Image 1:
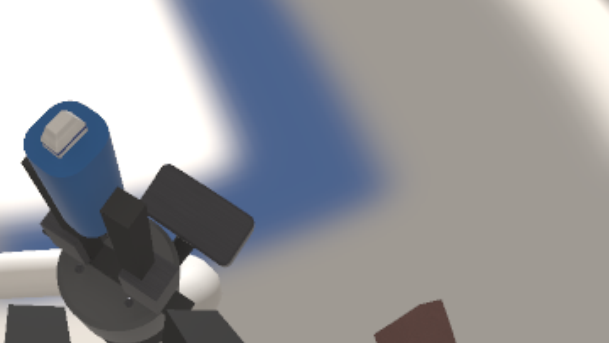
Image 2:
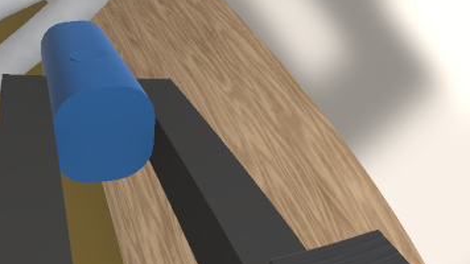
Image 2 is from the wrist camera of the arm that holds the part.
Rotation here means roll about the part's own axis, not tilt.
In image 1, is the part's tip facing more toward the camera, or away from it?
Toward
